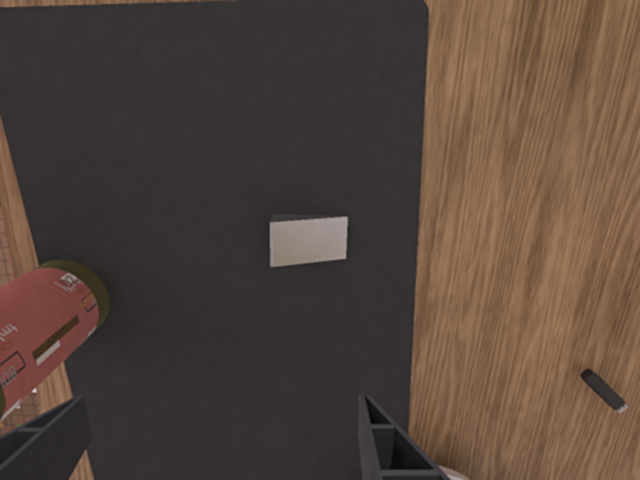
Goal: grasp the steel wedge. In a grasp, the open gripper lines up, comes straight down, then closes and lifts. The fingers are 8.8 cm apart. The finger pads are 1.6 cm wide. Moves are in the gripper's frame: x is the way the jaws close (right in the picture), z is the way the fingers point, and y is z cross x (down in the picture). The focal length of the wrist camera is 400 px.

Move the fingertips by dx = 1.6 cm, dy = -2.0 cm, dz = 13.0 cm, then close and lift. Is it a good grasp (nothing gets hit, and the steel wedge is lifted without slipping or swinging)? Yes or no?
No
